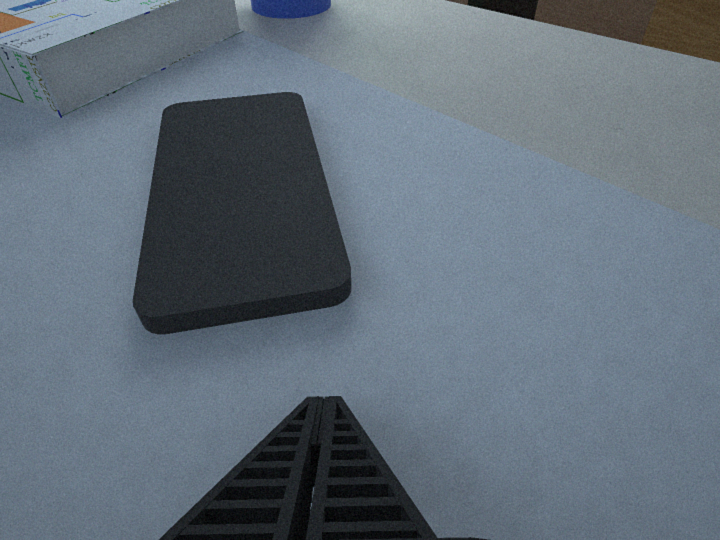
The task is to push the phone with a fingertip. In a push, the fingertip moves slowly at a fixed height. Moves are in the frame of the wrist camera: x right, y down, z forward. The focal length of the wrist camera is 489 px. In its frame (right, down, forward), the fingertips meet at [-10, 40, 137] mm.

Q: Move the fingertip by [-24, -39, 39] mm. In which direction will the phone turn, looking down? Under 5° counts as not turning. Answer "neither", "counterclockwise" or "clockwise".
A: neither
